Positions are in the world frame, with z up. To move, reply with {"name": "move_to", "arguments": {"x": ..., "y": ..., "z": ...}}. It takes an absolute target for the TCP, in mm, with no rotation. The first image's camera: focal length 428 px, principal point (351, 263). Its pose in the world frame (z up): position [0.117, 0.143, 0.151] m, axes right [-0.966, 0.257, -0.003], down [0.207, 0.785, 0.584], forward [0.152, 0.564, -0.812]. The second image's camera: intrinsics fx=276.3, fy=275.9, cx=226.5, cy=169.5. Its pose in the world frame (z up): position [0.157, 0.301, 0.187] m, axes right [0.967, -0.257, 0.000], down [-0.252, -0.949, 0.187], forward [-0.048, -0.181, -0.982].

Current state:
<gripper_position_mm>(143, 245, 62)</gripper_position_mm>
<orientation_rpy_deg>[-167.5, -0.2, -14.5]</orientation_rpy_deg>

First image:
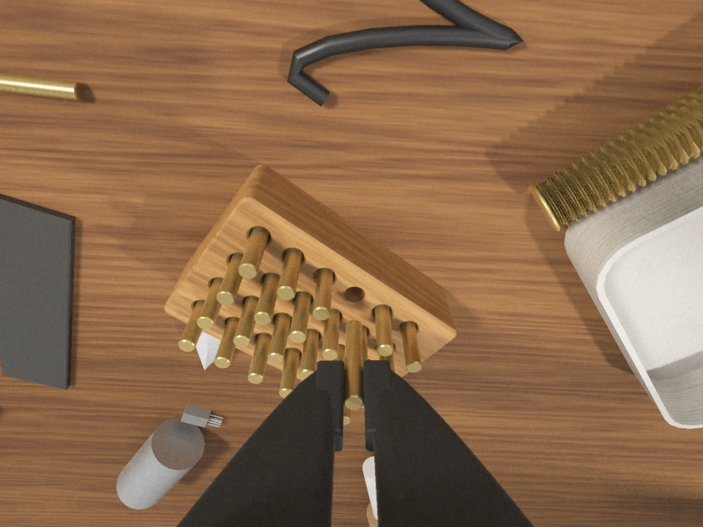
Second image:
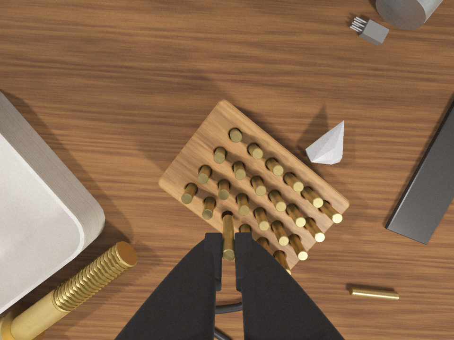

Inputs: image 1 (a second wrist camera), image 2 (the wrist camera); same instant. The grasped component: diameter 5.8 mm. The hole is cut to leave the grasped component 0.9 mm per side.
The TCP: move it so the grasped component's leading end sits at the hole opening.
{"name": "move_to", "arguments": {"x": 142, "y": 242, "z": 49}}
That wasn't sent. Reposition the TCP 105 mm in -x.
{"name": "move_to", "arguments": {"x": 38, "y": 245, "z": 62}}
